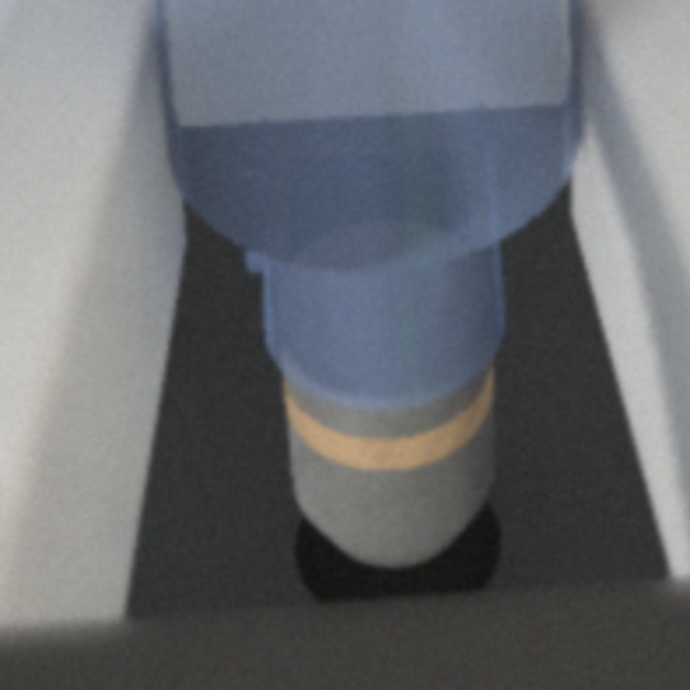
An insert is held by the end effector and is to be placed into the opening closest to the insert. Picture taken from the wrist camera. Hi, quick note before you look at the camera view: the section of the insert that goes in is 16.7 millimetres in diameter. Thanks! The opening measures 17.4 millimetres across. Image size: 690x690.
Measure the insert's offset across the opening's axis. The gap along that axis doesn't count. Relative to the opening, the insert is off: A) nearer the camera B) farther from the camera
B
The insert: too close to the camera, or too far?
Too far
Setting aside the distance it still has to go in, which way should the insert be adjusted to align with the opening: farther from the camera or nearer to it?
Nearer
